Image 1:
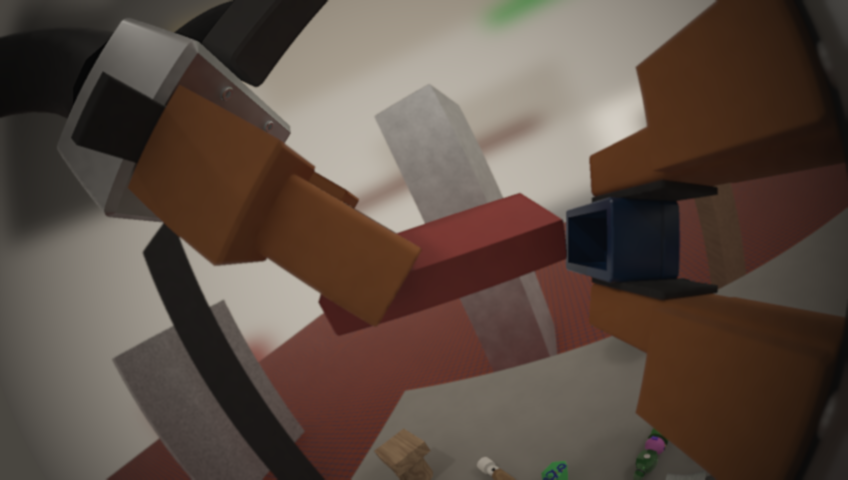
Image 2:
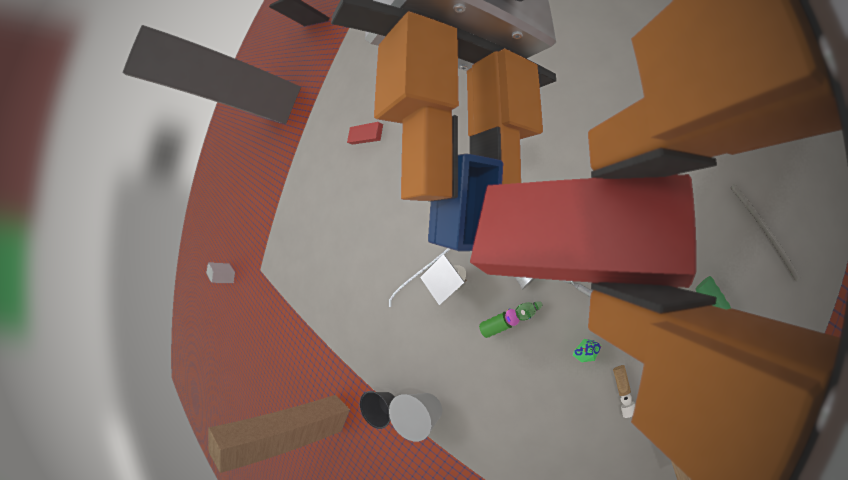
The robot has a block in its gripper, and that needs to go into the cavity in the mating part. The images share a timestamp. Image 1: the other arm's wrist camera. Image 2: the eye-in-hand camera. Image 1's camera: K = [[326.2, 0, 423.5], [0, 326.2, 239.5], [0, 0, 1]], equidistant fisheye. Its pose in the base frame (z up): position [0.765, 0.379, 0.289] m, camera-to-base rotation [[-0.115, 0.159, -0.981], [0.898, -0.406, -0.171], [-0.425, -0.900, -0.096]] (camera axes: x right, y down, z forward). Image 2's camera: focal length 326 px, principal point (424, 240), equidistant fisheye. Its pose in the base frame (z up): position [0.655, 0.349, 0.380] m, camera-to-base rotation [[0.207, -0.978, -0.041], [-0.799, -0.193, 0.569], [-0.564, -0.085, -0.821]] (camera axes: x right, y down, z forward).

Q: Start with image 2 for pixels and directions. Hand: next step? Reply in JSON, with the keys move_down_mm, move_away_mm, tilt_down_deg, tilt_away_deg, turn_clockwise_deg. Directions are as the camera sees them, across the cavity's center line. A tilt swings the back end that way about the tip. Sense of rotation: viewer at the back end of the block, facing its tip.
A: {"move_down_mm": -9.9, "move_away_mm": 5.5, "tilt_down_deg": 8, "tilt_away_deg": -18, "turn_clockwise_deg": -24}
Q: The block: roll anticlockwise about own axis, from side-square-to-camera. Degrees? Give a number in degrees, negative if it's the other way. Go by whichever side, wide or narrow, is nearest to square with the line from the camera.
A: -24
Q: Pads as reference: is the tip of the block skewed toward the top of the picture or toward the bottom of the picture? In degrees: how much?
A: 0°
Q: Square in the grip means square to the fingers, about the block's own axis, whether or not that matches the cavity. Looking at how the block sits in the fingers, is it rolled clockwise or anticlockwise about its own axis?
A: Clockwise
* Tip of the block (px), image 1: (543, 221)
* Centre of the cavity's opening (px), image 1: (584, 239)
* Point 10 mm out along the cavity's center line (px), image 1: (554, 239)
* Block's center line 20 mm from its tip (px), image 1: (488, 240)
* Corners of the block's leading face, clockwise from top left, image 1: (523, 194), (563, 220), (567, 254), (528, 222)
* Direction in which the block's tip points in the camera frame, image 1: [0.95, -0.32, 0.01]
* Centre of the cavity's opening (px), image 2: (481, 204)
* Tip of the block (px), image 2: (486, 230)
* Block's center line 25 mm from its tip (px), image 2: (549, 230)
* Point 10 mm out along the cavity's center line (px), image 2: (498, 205)
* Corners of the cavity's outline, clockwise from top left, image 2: (469, 160), (499, 166), (492, 244), (462, 244)
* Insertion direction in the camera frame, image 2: [-0.50, -0.14, 0.86]
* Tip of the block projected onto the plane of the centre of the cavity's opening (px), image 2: (468, 226)
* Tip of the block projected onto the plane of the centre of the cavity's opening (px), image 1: (574, 221)
